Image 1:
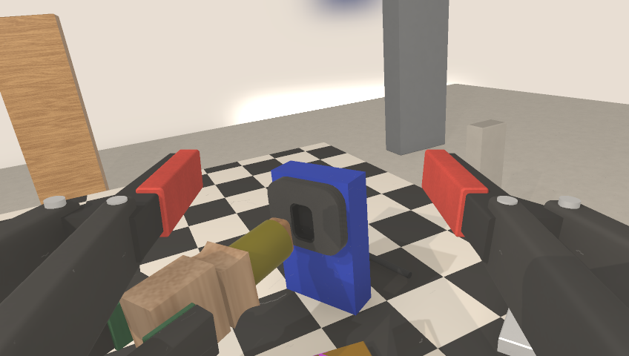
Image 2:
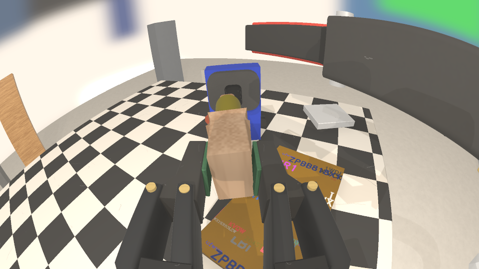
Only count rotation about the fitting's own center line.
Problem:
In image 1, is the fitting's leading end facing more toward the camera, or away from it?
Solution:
away
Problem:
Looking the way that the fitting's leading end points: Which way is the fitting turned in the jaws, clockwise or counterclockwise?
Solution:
counterclockwise
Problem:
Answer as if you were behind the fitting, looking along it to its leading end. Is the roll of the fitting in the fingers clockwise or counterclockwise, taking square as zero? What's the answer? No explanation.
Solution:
counterclockwise
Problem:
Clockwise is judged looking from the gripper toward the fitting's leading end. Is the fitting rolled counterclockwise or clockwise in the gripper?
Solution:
counterclockwise
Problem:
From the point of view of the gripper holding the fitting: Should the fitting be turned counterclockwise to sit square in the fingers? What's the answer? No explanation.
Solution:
no
